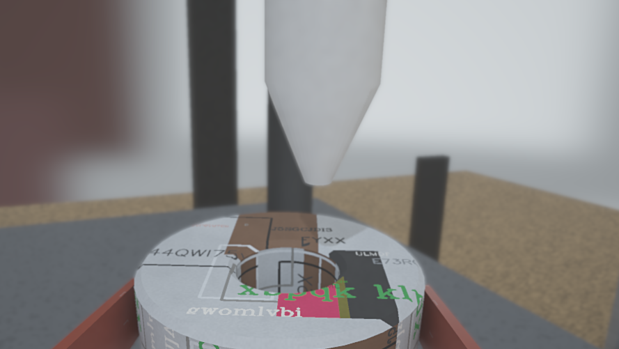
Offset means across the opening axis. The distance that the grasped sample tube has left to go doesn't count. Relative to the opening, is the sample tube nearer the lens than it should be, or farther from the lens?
Nearer
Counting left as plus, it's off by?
-8 mm
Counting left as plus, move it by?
8 mm
